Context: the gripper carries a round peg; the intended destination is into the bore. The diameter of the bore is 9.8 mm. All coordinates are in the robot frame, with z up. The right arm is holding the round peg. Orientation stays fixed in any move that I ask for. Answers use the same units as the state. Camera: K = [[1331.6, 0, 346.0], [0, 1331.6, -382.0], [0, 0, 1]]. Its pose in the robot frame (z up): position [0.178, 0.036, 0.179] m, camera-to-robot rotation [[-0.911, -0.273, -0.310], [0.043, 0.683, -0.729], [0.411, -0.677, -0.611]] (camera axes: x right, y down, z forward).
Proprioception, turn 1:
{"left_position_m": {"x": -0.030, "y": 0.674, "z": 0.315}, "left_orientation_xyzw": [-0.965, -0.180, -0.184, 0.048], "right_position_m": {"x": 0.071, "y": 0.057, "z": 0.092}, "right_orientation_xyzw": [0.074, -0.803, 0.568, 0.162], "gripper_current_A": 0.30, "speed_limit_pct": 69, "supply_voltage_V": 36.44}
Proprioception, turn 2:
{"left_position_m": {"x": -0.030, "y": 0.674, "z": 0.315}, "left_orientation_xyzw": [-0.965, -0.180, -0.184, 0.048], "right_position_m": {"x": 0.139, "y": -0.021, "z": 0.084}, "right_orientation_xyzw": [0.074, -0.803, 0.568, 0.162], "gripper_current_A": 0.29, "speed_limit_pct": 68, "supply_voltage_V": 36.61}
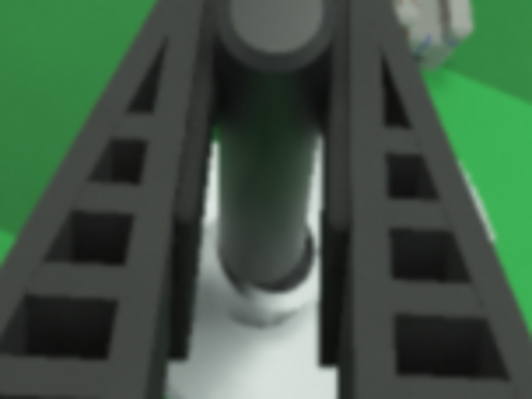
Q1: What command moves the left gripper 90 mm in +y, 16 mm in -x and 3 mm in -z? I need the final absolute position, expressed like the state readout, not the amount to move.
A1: {"x": -0.046, "y": 0.764, "z": 0.312}

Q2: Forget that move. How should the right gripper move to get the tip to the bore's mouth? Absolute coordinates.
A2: {"x": 0.136, "y": -0.022, "z": 0.081}
